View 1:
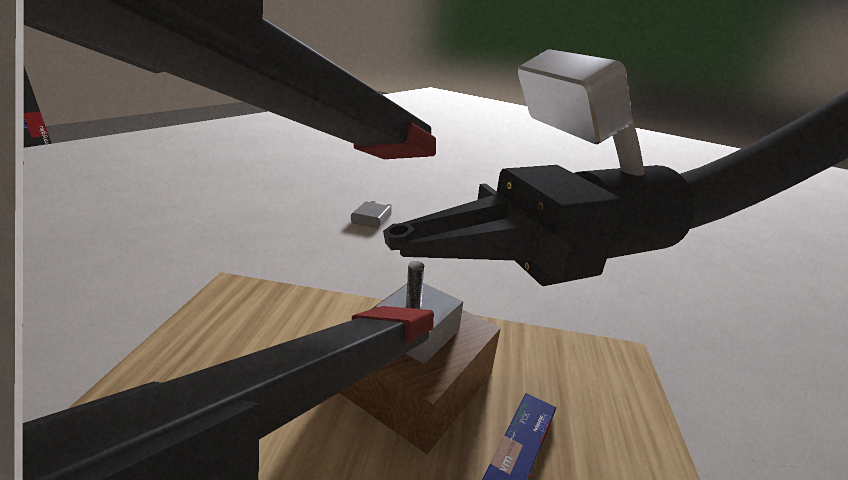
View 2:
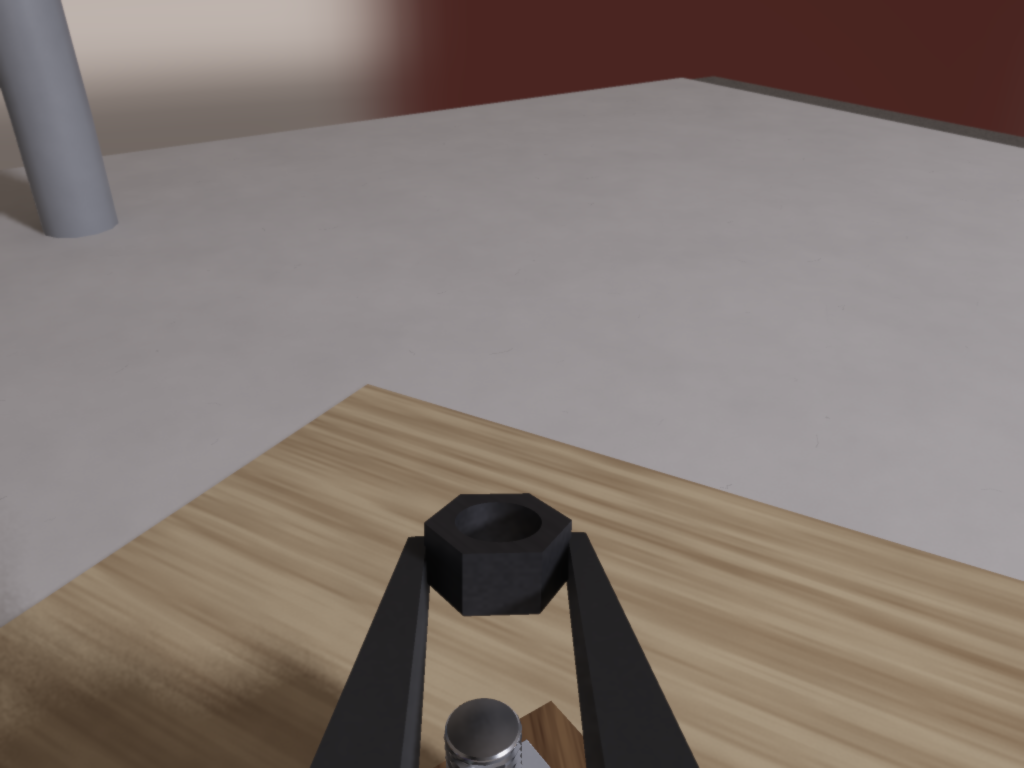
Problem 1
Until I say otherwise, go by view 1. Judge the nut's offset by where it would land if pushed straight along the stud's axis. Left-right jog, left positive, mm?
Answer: -9.8 mm

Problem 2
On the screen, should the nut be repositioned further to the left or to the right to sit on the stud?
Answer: It should be repositioned further to the right.

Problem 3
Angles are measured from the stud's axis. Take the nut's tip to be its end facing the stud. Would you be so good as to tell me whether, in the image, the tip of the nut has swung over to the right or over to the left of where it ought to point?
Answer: It has swung 11° over to the right.

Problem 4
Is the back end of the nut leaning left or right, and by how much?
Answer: Left, 11°

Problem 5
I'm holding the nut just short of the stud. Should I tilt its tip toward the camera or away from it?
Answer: Toward the camera.

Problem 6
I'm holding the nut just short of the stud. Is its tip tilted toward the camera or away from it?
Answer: Away from the camera.

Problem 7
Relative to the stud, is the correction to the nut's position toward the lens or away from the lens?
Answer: Away from the lens

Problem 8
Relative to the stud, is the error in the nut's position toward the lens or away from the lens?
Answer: Toward the lens
